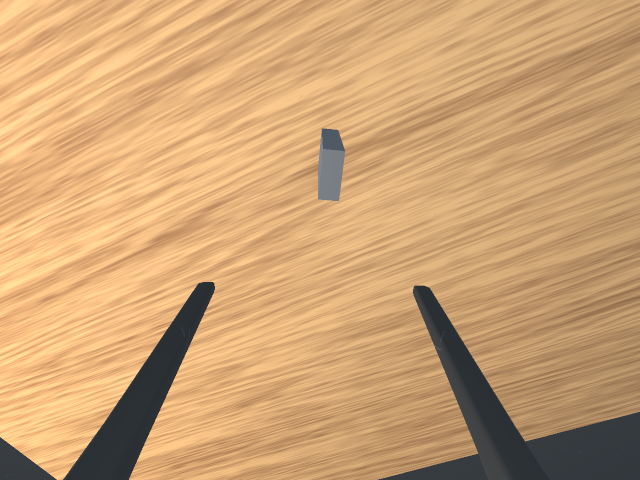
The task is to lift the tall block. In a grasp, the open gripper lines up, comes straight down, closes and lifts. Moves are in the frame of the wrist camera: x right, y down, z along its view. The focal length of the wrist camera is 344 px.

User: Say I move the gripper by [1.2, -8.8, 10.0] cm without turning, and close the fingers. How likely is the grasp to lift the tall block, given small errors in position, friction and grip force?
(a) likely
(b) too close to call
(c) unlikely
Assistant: b

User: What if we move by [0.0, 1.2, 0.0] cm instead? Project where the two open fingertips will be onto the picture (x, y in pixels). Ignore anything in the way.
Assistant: [214, 318] and [413, 321]

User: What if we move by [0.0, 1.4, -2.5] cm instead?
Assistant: [190, 341] and [434, 345]

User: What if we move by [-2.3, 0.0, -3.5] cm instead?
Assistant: [94, 303] and [366, 307]

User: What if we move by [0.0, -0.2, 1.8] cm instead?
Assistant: [227, 276] and [402, 279]
